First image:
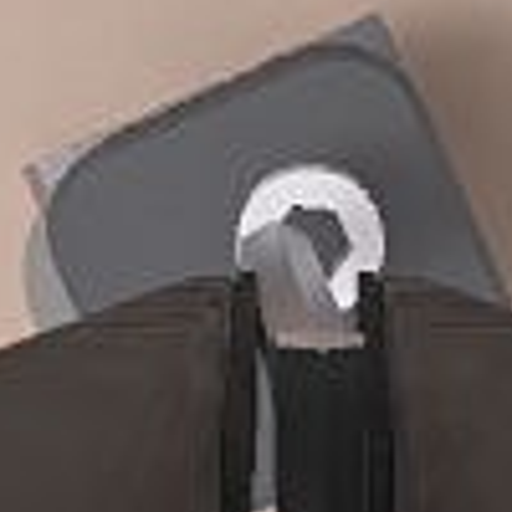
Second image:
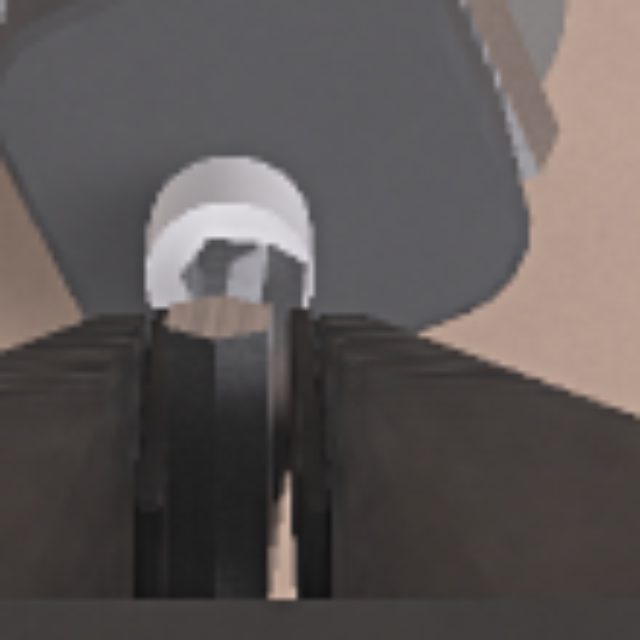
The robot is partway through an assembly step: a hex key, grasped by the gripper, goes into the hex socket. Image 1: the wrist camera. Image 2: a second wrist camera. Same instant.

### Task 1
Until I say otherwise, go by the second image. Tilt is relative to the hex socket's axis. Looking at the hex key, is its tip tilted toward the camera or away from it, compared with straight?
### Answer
away

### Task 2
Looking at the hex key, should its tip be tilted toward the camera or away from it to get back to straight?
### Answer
toward

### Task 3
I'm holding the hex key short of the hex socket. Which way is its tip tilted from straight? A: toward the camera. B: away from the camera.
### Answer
B

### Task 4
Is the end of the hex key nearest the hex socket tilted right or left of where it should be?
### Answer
right

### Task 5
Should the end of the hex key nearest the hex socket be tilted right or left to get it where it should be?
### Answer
left

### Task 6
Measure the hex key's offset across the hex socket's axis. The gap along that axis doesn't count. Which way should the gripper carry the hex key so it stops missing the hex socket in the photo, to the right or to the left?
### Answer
It should carry it to the left.

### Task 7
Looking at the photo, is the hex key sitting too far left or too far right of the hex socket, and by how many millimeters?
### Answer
Too far right, 2.4 mm

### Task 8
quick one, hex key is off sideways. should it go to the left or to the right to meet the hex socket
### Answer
to the left
